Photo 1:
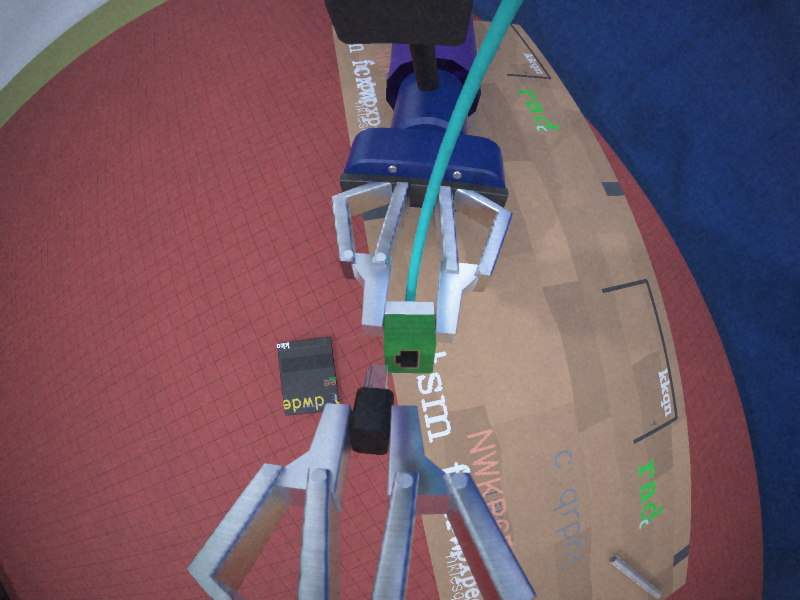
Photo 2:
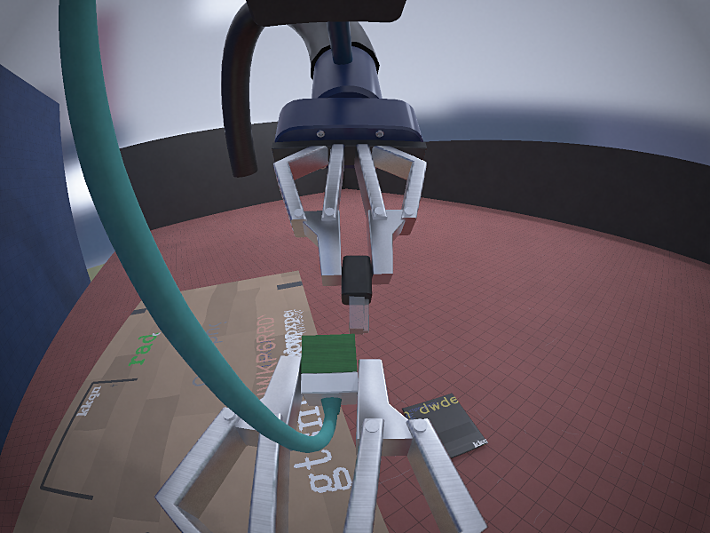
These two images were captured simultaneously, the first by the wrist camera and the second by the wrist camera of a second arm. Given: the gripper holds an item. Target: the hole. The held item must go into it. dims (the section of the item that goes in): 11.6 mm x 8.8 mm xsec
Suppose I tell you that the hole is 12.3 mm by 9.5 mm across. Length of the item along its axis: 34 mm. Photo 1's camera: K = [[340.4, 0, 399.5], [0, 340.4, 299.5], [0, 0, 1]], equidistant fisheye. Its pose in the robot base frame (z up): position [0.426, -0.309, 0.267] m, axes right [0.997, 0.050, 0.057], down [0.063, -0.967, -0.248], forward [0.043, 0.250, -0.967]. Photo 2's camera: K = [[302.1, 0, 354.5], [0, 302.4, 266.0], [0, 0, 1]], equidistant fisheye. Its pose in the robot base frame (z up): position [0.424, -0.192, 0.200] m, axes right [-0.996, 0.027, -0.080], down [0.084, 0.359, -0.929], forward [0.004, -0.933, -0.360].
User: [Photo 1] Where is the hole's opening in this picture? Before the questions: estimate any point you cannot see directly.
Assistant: (409, 359)
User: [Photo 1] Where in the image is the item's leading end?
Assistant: (380, 374)
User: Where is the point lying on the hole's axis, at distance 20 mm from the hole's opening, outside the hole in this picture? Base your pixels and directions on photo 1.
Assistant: (409, 401)
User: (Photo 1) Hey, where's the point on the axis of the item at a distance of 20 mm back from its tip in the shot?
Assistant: (374, 411)
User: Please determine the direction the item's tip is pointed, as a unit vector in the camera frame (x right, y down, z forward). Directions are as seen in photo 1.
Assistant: [0.07, -0.52, 0.85]
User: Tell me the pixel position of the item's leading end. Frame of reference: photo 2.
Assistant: (356, 331)
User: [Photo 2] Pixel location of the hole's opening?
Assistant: (329, 345)
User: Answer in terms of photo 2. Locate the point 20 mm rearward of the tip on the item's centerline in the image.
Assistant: (356, 290)
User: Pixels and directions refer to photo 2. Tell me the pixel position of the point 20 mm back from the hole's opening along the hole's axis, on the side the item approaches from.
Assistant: (328, 306)
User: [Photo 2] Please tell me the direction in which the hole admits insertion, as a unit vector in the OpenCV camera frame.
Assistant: [0.06, 0.78, -0.63]
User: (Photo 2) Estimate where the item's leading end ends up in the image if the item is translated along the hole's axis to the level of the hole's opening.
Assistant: (357, 345)
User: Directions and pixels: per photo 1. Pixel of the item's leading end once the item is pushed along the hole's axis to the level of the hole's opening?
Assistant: (381, 361)
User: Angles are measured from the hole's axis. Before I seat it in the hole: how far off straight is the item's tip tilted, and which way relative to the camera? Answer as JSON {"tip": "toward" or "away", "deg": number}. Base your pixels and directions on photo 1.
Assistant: {"tip": "away", "deg": 13.9}
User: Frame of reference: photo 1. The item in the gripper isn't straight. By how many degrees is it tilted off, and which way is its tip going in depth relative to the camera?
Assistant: 13.9°, tip away from the camera
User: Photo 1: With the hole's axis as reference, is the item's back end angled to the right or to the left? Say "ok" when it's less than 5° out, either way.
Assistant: ok
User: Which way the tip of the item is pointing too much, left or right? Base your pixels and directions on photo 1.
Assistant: It points too much to the right.
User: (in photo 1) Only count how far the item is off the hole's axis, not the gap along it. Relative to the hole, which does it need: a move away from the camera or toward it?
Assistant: toward
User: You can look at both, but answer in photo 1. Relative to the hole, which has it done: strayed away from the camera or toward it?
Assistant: away
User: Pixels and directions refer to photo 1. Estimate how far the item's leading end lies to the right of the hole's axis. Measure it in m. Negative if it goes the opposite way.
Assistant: -0.012
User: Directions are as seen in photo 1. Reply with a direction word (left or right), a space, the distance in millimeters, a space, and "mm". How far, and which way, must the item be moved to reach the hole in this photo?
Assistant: right 12 mm
